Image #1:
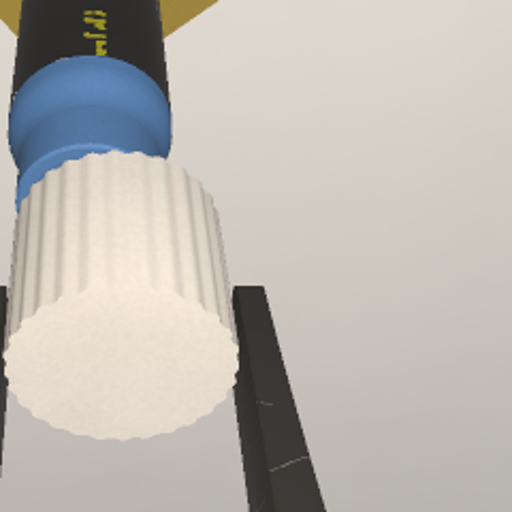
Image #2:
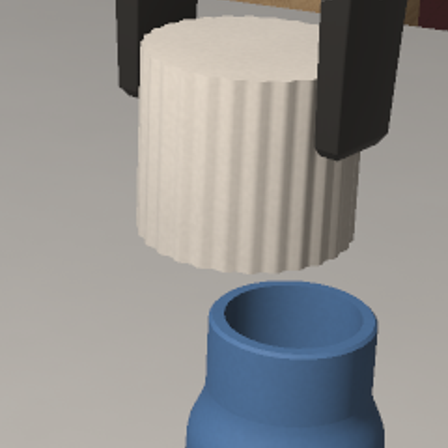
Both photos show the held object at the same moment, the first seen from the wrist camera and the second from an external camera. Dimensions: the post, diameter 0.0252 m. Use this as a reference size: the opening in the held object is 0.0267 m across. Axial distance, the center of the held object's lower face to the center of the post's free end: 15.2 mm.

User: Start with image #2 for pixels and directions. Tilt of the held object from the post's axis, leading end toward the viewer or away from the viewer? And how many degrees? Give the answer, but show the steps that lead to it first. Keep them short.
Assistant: Leading end at (245, 227)
20 mm back along its center line: (252, 94)
If it were straight, that would be at (252, 94)
The difference has a component of 0.0 px toward the viewer
At about 2.29 px/mm, that's 0.0 / 2.29 = 0.0 mm
Its tail end leans asin(0.0 / 20) = 0° that way
Answer: 0°

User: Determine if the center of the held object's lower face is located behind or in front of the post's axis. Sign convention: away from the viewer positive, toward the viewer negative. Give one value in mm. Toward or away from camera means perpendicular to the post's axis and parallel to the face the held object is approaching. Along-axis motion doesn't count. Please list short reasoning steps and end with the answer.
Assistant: Image #2: leading end at (245, 227), post at (293, 315)
Image #1: leading end at (116, 233), post at (89, 205)
Let g be the gap along the axis, d the offset away from image #2's camera, and s the offset to the right in image #2
s ≈ -7.7 mm
In image #2 it looks 12.0 mm out along the axis: 0.89 g + 0.45 d + 0.01 s = 12.0
In image #1 it looks 4.1 mm across the axis (right is positive): 0.6 d - 0.8 s = 4.1
Solving: g = 15.3 mm, d = -3.4 mm
Answer: -3.4

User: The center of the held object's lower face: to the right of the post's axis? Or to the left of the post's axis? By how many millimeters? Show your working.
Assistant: Leading end at (245, 227), post at (293, 315)
Gap along the axis ≈ 15.2 mm
Pushed straight on, it lands at (240, 323)
Its miss has a component of 52.6 px to the left
Scale that way ≈ 6.8 px/mm
Offset = 52.6 / 6.8 = 7.7 mm
Answer: 7.7 mm left
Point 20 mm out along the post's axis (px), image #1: (89, 289)
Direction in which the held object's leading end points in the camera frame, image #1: [0.00, -0.68, 0.73]
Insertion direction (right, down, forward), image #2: [-0.06, 0.94, 0.35]
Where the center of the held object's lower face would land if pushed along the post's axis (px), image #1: (115, 171)

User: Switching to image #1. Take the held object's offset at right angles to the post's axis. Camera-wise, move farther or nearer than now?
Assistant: Farther

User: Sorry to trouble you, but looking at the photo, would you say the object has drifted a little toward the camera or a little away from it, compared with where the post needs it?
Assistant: toward
